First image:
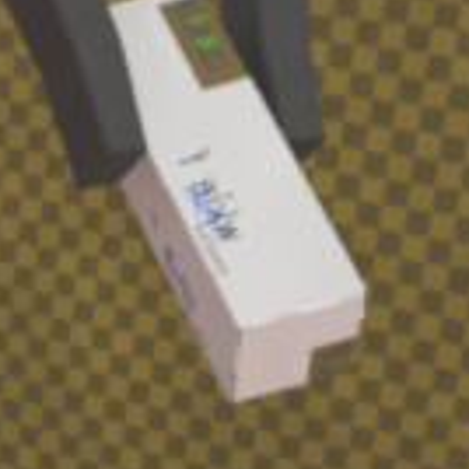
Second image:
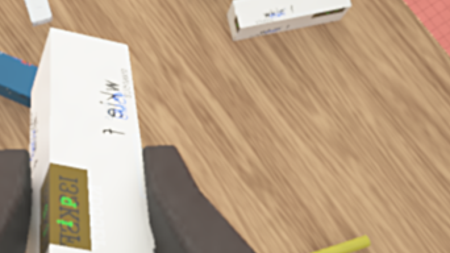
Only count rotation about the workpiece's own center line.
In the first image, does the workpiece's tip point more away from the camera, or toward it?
toward
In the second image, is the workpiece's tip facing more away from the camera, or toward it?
away
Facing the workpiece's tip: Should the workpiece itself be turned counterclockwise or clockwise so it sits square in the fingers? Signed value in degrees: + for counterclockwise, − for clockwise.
-18
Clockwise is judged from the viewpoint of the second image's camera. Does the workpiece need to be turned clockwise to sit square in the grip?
no
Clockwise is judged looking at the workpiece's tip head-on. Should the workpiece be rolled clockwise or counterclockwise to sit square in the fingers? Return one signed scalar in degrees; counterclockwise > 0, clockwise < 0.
-18
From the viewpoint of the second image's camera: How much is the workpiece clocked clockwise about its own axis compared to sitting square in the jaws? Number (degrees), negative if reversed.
18
